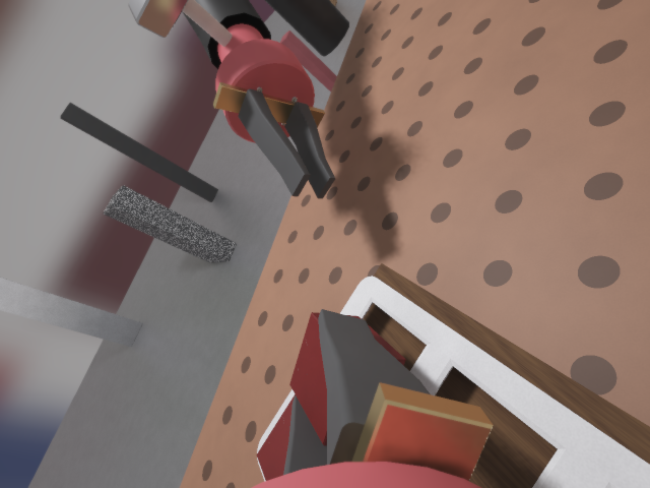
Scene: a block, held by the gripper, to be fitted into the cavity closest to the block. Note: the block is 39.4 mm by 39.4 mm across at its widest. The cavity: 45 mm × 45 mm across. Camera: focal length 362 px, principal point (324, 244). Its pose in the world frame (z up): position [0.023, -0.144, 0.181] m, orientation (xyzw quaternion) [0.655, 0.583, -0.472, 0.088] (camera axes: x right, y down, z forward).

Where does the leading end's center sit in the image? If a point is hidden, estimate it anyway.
(367, 372)
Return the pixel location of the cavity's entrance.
(372, 357)
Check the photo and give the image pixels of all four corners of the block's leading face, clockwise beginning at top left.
(359, 317), (405, 359), (378, 437), (337, 383)
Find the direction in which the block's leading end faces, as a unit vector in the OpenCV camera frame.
[0.86, 0.16, 0.49]
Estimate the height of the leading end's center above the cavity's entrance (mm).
8 mm
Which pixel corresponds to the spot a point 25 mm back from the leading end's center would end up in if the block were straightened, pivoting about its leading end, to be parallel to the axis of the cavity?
(330, 358)
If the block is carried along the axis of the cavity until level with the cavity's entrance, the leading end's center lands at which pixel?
(379, 376)
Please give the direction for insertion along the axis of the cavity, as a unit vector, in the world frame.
[0.00, 0.00, -1.00]
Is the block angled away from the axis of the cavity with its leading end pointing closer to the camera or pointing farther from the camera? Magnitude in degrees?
closer, 7°
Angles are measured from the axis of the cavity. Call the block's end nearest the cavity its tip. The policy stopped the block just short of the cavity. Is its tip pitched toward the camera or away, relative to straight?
Its tip is pitched toward the camera.
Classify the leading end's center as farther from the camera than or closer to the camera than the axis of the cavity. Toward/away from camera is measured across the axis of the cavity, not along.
closer
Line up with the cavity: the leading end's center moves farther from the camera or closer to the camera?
farther
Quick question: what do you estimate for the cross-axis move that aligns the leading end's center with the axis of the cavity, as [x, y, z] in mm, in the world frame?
[-9.8, -5.2, 0.0]
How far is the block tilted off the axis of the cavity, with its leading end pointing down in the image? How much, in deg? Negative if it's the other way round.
-16
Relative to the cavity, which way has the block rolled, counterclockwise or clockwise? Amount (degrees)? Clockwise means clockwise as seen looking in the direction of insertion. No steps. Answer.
counterclockwise, 1°
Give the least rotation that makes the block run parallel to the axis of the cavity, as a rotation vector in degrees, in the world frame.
[-12, -13, 0]
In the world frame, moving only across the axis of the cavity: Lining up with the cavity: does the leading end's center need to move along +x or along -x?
-x
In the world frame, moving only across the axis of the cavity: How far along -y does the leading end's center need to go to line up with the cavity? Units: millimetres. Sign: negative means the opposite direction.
+5
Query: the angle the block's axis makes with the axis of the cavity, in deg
18°
